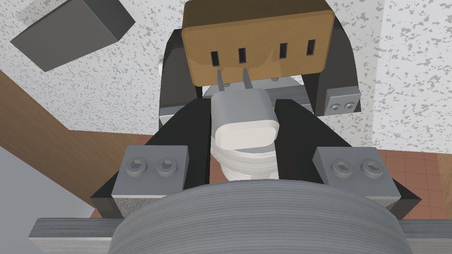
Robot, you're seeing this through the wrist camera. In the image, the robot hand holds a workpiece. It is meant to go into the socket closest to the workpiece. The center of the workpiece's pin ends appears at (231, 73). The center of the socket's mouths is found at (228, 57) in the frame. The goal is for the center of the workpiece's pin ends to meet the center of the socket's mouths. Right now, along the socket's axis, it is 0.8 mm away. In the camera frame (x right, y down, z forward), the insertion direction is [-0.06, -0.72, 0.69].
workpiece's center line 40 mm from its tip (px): (247, 137)
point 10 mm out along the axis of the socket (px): (230, 70)
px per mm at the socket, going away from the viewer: 1.9
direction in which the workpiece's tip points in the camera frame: [-0.15, -0.75, 0.65]
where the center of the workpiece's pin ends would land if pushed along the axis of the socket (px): (231, 72)
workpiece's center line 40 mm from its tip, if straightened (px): (239, 135)
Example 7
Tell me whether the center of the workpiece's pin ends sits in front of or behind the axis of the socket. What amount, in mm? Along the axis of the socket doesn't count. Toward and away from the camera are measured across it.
behind, 8.7 mm
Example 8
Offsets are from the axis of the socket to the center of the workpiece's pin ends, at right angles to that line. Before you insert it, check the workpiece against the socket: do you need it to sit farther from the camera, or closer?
Closer
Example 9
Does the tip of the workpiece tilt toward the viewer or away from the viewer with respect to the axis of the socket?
toward
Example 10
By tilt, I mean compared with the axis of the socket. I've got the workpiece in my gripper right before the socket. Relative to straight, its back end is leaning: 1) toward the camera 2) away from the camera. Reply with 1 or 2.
2
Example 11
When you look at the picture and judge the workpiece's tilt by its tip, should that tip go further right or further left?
The tip should go further right.
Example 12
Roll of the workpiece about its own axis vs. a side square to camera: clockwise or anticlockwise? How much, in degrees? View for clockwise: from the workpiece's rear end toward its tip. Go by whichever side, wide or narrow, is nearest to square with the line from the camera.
clockwise, 14°
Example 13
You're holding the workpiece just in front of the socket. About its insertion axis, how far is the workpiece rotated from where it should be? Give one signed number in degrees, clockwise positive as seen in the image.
+7°
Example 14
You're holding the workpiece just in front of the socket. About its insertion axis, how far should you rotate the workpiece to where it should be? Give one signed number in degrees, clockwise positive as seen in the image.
-7°
